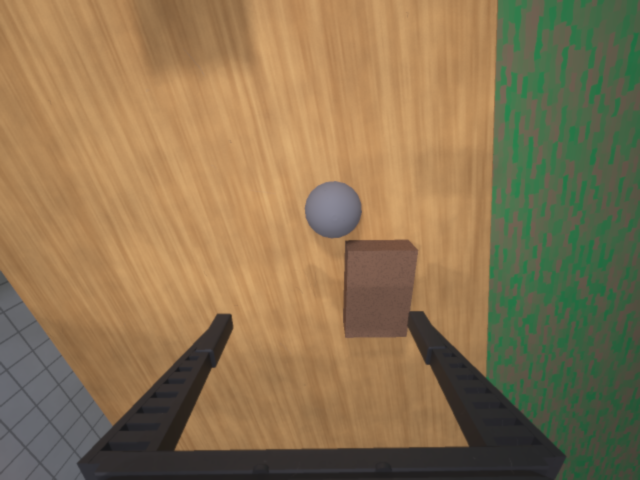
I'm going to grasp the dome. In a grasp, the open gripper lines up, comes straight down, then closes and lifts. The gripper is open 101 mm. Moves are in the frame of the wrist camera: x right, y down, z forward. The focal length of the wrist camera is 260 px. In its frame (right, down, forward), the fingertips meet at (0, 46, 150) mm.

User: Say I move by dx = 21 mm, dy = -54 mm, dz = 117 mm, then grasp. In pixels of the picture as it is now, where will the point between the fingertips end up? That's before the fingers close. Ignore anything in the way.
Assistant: (340, 232)

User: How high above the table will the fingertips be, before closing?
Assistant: 7 mm

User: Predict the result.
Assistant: It slips out as the fingers close.

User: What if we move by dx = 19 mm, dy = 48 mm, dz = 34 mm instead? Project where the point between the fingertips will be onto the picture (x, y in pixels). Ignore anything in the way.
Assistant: (347, 372)

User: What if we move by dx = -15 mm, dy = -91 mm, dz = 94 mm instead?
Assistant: (303, 192)

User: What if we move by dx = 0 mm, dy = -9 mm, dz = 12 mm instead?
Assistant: (320, 299)

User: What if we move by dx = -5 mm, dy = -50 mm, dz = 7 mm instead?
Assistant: (311, 233)

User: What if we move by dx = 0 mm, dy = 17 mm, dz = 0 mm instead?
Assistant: (320, 348)

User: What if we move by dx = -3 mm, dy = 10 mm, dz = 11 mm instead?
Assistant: (314, 331)

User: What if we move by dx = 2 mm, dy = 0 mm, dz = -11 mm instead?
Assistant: (324, 325)

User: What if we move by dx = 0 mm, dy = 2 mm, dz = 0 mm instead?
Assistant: (320, 323)
